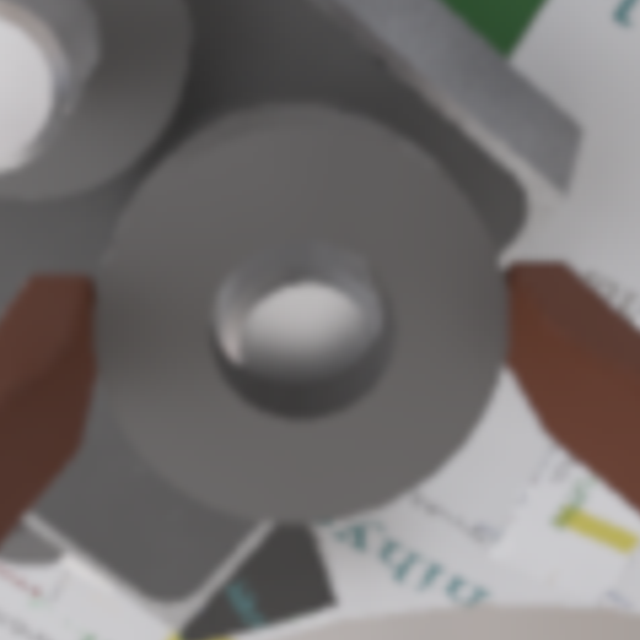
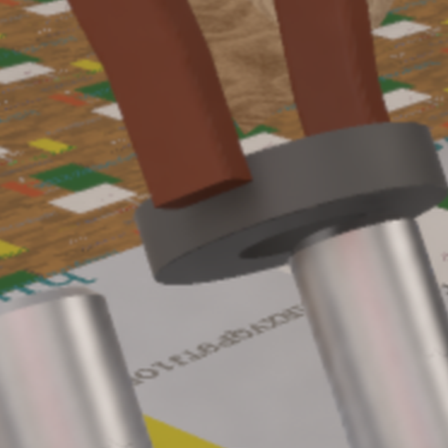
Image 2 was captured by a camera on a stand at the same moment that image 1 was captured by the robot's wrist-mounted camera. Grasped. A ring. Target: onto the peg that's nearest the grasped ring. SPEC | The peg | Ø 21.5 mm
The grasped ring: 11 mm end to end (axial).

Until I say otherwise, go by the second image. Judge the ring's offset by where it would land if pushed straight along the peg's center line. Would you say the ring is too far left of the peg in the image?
Yes
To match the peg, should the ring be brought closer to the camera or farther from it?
Closer
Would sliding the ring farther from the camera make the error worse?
Yes
